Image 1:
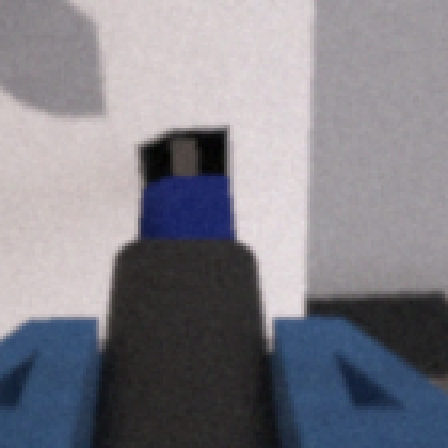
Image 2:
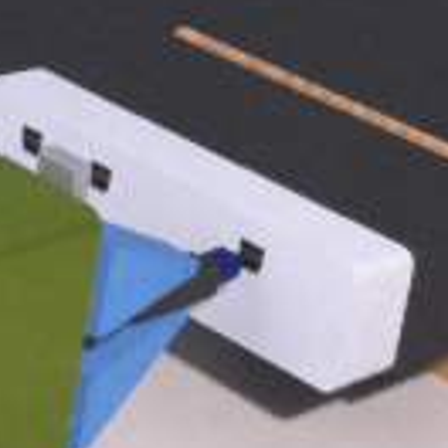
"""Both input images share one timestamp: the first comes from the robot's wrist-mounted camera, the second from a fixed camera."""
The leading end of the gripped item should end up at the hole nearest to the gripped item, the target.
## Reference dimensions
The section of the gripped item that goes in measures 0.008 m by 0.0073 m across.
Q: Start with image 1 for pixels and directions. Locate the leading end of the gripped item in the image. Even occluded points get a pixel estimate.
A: (185, 215)
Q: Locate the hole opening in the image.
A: (185, 174)
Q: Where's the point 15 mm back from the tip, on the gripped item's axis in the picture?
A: (185, 333)
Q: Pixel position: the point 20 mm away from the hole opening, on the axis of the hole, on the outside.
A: (187, 301)
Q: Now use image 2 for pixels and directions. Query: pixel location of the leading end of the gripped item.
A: (231, 263)
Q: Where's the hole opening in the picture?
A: (250, 257)
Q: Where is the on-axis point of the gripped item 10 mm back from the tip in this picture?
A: (207, 271)
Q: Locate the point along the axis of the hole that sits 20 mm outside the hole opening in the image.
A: (201, 272)
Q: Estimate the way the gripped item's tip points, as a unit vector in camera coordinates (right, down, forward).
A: [0.66, -0.24, 0.71]
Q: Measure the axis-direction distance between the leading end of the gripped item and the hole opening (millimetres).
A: 7.8 mm
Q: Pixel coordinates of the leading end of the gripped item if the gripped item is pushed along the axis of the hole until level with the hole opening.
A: (250, 257)
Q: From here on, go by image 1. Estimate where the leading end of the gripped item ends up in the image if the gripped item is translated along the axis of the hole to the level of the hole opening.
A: (184, 173)
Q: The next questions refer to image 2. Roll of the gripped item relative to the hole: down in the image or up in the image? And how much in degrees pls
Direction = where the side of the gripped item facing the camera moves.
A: down, 3 deg
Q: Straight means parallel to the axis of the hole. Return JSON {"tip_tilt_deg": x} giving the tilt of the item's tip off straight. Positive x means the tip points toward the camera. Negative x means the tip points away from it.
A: {"tip_tilt_deg": -2}
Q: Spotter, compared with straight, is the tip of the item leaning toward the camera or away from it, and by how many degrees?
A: Away from the camera, 2°
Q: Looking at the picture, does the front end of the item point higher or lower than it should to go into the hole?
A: higher
